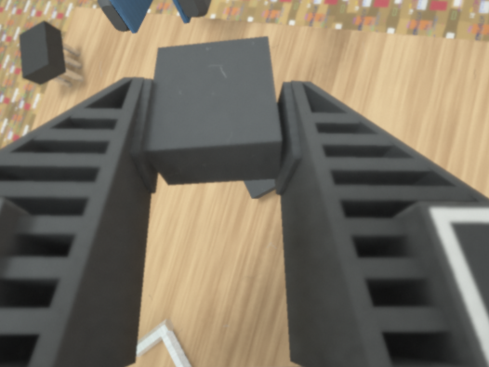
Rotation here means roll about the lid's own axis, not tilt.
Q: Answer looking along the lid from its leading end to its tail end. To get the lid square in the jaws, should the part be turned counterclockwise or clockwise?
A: counterclockwise

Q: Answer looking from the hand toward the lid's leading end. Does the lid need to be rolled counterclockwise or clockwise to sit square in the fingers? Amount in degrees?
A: 9° clockwise
